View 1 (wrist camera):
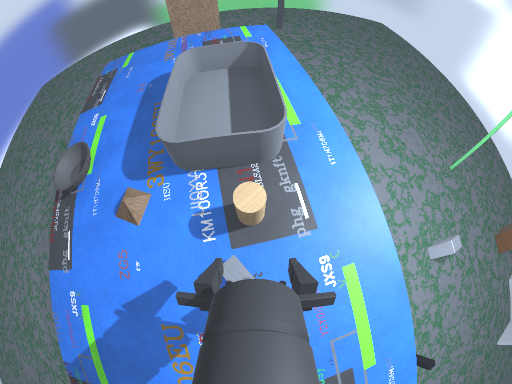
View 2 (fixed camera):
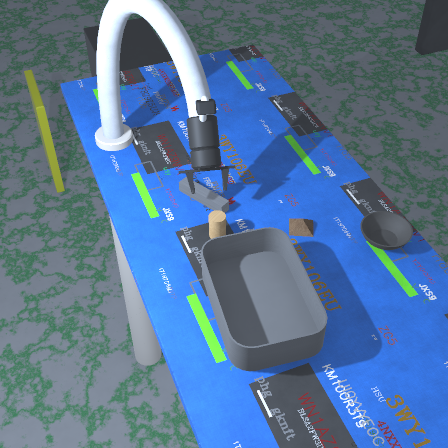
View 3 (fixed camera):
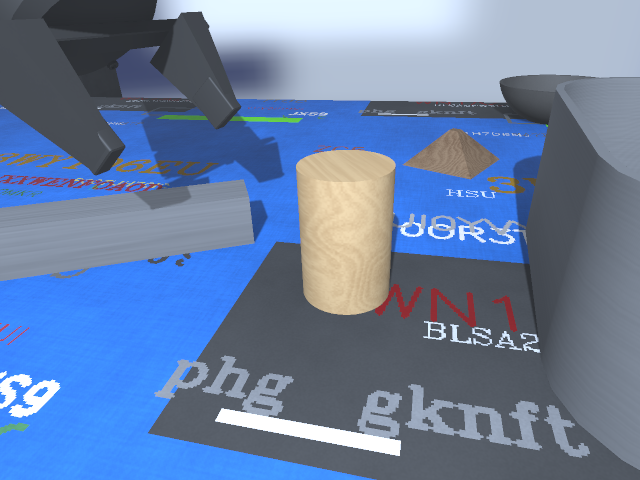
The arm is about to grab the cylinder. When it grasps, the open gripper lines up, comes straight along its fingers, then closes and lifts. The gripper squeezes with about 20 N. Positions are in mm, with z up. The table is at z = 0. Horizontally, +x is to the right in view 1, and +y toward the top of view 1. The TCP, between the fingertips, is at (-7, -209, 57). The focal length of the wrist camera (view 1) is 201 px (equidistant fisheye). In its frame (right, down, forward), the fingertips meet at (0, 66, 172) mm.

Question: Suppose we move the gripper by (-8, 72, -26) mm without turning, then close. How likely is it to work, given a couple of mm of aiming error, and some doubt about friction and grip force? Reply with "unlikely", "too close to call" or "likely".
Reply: likely
